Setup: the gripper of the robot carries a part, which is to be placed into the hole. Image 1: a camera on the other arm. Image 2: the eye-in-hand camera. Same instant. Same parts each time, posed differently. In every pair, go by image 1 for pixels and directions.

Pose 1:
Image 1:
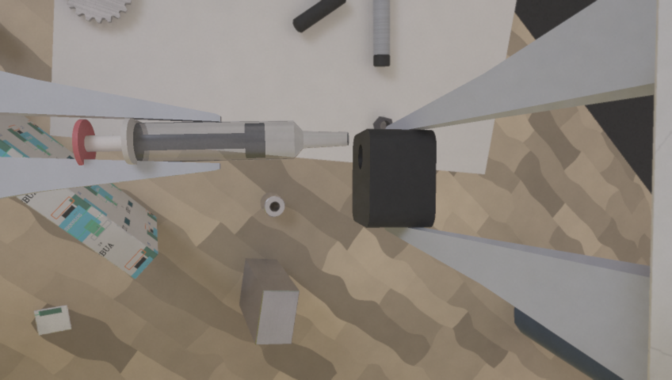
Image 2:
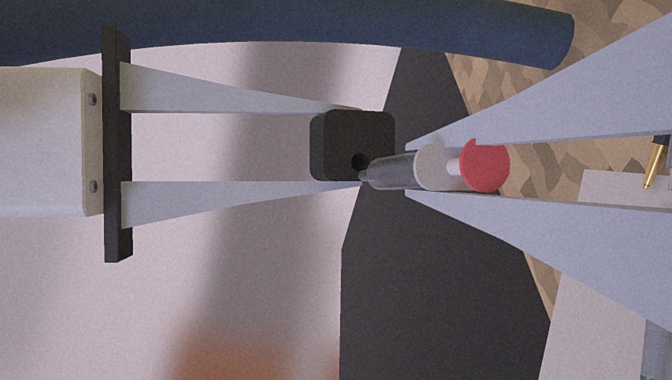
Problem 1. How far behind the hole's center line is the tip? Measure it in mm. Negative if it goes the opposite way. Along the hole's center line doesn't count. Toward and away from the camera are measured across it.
0.0
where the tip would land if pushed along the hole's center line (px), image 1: (360, 139)

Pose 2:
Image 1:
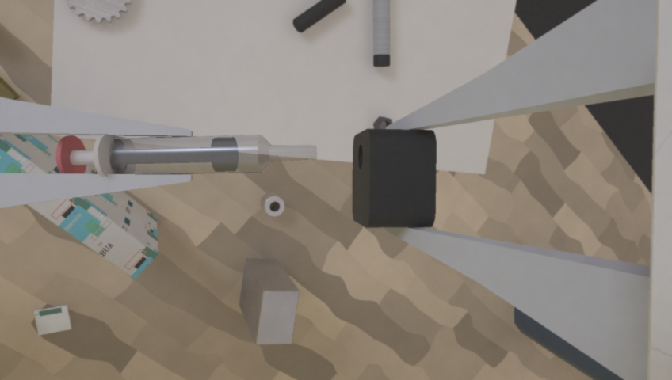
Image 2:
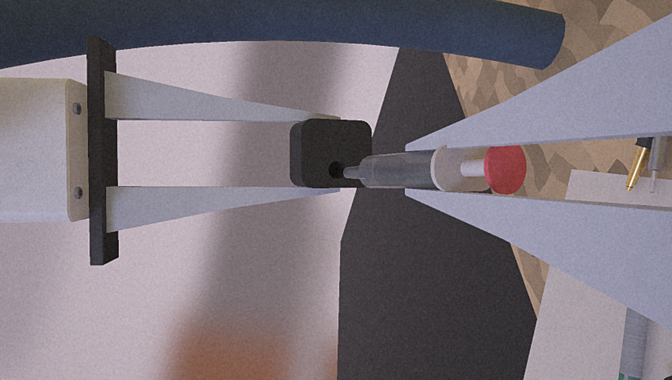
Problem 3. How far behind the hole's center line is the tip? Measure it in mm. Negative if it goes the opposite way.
-0.7
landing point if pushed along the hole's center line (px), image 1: (360, 153)

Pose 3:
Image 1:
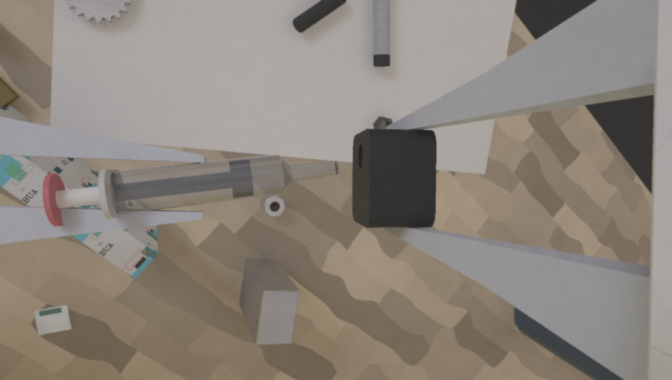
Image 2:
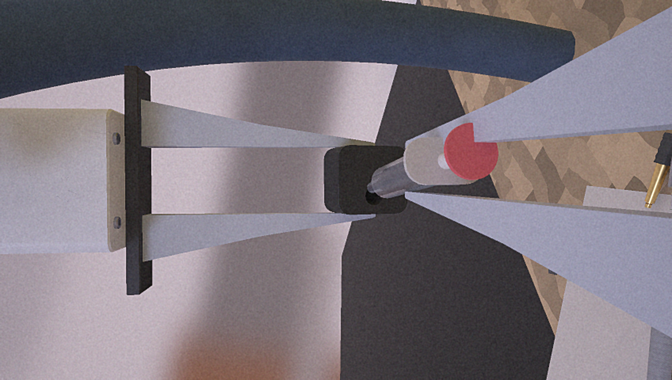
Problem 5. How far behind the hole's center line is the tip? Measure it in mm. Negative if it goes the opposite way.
-4.8
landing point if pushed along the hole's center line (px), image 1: (362, 168)

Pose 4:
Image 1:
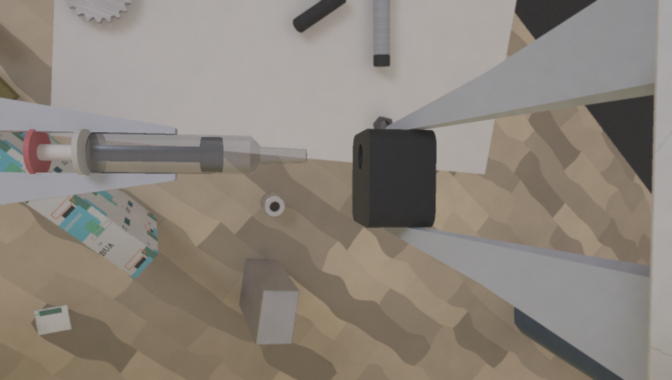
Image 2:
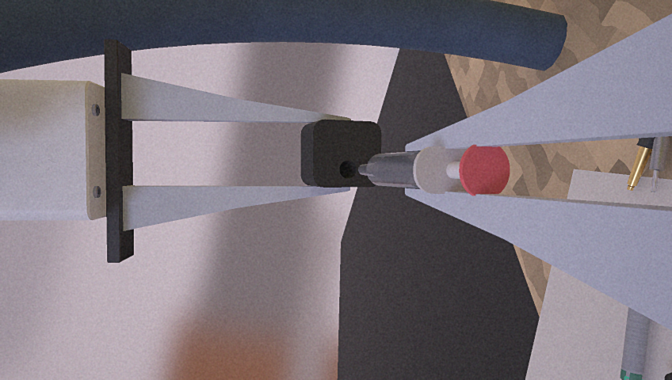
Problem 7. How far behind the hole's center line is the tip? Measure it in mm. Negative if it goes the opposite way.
0.0
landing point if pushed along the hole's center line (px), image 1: (360, 156)

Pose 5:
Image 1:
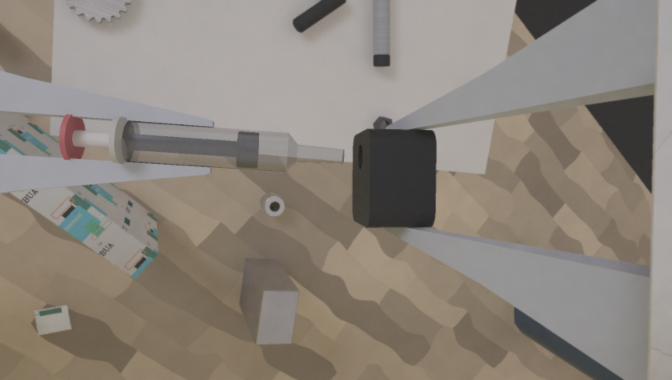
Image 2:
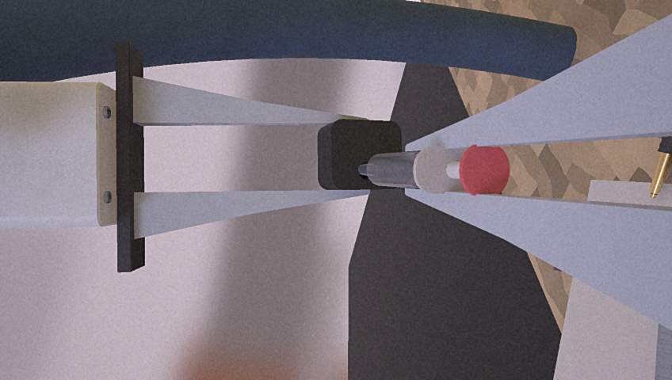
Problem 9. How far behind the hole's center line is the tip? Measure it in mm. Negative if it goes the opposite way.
-4.7
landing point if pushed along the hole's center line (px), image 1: (362, 156)

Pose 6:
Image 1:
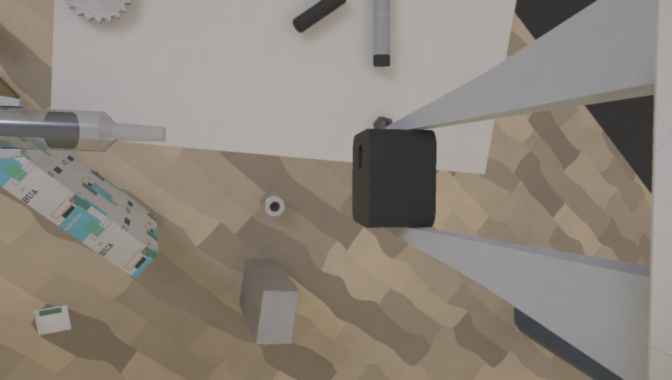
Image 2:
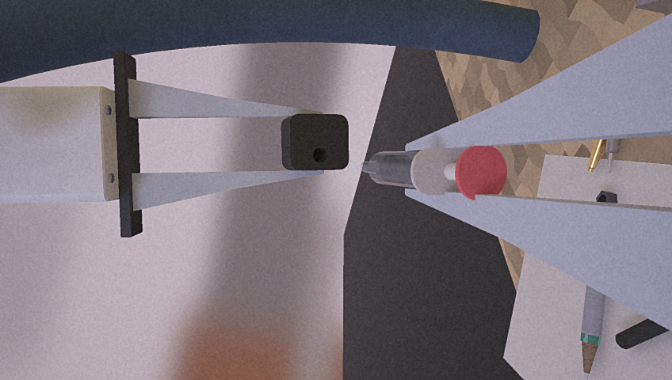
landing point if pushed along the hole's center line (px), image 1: (360, 137)
